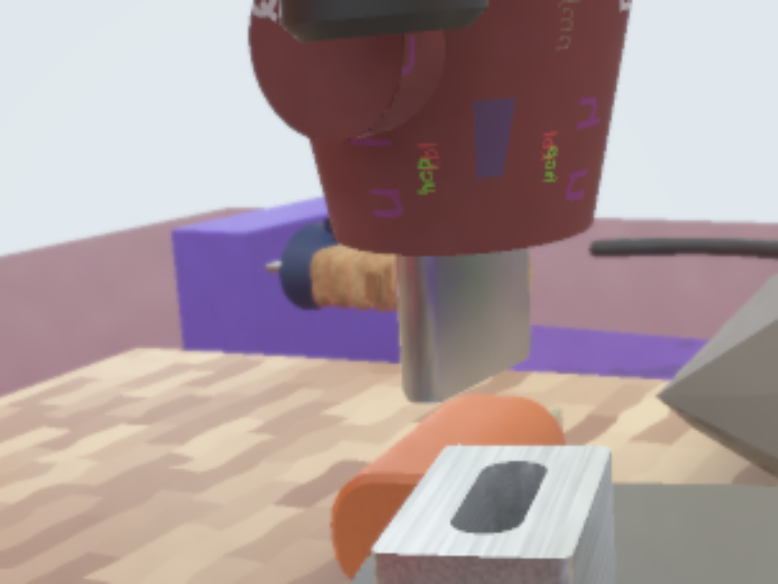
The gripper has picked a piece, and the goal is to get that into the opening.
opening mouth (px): (501, 495)
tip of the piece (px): (469, 376)
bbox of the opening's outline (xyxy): [450, 461, 547, 533]
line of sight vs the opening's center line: 71.3 degrees
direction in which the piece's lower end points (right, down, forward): [0.07, 0.96, 0.26]
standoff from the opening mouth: 1.07 cm
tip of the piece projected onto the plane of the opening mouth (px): (477, 500)
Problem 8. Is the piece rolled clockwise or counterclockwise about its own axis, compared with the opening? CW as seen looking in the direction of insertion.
clockwise
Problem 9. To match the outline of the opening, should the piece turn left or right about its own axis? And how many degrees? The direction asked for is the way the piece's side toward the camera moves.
21.2 degrees right
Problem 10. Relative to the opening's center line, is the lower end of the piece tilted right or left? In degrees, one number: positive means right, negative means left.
-1.1
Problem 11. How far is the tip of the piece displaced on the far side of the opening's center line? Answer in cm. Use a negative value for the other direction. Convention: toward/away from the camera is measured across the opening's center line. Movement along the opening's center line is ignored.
-0.11
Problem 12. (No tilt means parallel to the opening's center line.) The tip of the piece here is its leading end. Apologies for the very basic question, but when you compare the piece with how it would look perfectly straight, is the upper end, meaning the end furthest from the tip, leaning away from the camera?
No
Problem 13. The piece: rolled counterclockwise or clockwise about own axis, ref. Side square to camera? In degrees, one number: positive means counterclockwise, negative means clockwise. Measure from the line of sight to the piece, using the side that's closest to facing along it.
-33.0
